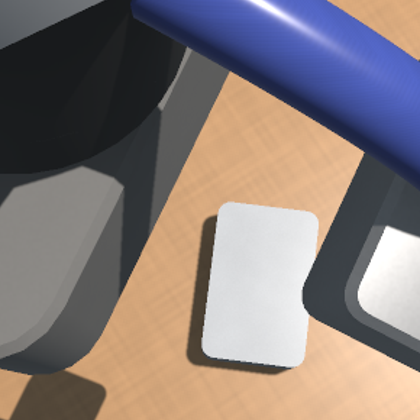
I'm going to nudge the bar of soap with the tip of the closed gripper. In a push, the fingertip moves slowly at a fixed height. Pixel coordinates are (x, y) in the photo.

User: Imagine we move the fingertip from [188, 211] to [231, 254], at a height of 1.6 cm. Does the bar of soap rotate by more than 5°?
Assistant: Yes
